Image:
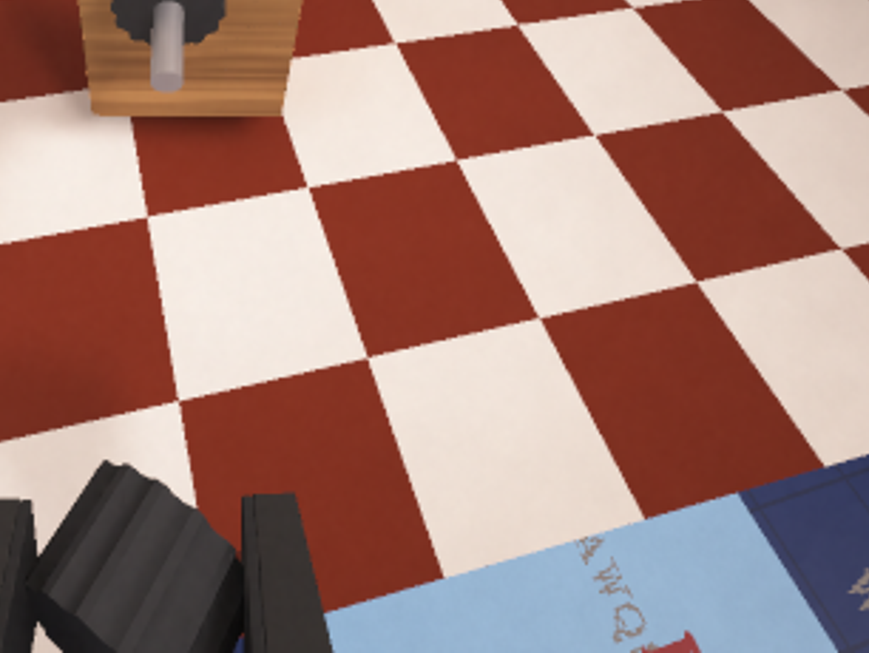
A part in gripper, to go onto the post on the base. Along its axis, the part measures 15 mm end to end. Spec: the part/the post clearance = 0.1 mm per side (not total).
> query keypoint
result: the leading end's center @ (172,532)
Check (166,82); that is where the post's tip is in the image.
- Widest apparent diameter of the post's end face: 33 px
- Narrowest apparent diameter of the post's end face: 20 px
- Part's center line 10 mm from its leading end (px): (124,619)
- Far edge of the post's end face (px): (166,92)
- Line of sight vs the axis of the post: 52°
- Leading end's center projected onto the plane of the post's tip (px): (178,86)
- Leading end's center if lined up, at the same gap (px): (154,530)
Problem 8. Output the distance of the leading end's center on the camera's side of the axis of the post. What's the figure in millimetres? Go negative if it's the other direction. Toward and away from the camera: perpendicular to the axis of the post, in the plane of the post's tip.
-1.4
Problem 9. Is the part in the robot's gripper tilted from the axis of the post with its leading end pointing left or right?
Right
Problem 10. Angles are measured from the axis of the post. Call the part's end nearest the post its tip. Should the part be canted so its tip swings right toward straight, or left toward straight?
Left
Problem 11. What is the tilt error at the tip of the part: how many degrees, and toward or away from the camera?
9° away from the camera
